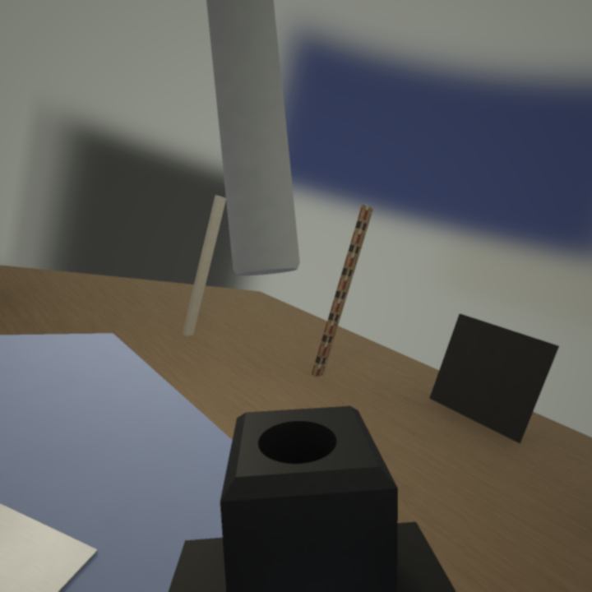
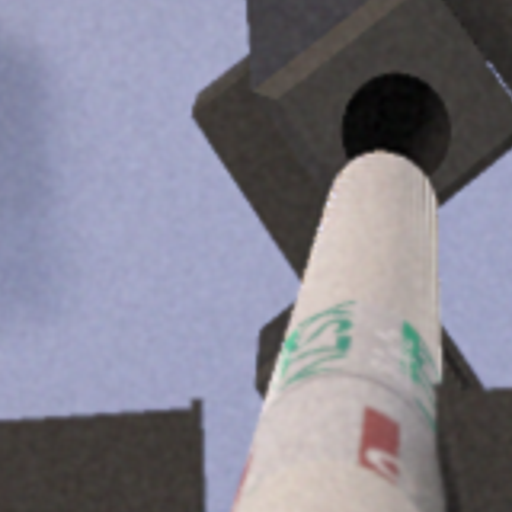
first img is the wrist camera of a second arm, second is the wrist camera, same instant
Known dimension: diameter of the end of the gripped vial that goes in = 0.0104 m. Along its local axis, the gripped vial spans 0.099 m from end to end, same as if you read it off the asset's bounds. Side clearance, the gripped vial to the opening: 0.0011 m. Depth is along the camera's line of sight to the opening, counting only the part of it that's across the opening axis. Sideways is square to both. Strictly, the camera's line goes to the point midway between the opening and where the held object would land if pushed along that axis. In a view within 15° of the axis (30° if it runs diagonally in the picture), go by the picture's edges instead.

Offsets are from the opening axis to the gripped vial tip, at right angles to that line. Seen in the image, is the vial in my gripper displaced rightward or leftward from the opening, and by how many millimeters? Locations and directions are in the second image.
Leftward, 4.1 mm
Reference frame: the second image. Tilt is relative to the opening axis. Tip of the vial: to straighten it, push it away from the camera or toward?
Toward
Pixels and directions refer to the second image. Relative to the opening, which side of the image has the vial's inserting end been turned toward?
Right
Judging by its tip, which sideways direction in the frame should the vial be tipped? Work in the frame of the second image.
Left
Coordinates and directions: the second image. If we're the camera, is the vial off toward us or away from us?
toward us
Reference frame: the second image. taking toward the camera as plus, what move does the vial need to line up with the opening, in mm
-1.6 mm
